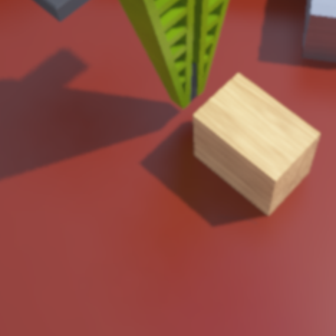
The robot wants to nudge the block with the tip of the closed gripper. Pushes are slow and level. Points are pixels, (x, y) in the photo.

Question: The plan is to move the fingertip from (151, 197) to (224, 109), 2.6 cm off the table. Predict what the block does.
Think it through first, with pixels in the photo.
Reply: In the photo, it goes mostly up.
The center of mass is at (253, 144). Projected to the push's height, it's at (255, 134).
The push's line passes left of the center of mass.
Pushing up, left of the center of mass, turns it clockwise.
Answer: It slides, and turns clockwise by about 40° (seen from above).
